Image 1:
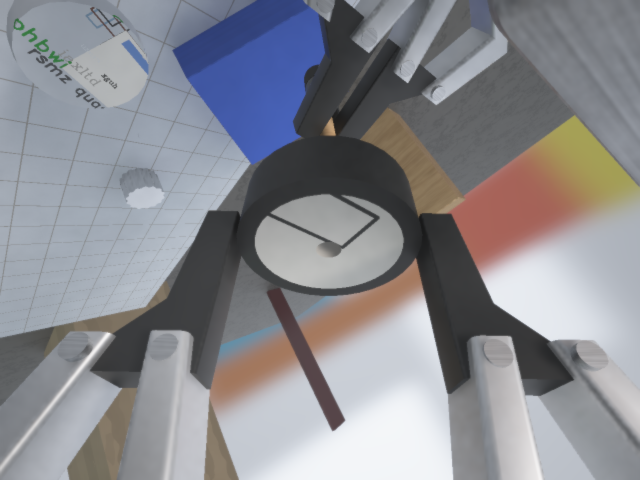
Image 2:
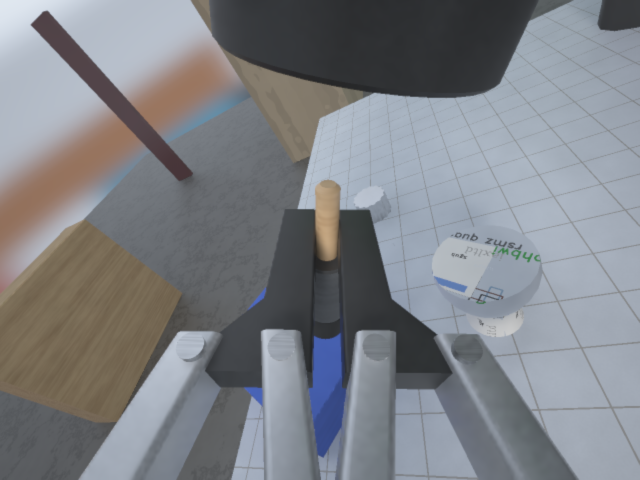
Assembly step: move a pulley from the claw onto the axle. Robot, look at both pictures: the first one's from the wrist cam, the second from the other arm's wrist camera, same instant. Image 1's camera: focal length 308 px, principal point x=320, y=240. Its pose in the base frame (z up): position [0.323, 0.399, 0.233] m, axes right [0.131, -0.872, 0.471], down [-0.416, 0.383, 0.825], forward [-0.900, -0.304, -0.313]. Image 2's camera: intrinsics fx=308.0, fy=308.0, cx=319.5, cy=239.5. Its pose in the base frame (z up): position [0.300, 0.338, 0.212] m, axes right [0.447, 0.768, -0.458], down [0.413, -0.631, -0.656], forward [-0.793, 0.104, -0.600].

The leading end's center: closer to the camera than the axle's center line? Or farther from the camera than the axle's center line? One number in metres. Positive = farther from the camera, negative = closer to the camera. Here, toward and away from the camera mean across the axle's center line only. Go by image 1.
-0.0028
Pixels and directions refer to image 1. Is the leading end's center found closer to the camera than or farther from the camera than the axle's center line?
closer
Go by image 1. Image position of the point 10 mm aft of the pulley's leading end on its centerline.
x=328, y=232
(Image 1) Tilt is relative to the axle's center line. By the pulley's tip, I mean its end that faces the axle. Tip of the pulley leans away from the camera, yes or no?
Yes
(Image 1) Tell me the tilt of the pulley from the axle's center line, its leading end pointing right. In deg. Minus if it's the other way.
5
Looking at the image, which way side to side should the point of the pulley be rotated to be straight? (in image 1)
Left
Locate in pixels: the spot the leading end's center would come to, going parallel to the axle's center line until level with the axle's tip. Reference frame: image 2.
x=347, y=183
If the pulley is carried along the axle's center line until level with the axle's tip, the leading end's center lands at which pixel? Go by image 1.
x=320, y=150
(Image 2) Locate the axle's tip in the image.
x=328, y=183
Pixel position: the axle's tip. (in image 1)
x=330, y=156
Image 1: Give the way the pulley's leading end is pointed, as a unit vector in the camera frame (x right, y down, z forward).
[0.01, -0.76, 0.65]
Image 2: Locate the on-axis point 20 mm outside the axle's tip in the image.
x=330, y=82
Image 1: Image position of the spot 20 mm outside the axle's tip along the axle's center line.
x=338, y=199
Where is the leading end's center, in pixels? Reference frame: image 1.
x=328, y=206
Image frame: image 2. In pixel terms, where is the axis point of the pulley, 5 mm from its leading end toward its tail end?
x=362, y=16
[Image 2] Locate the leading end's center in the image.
x=355, y=53
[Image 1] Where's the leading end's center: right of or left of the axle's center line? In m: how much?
0.0030 m left
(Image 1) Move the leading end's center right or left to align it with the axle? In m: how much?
0.0030 m right
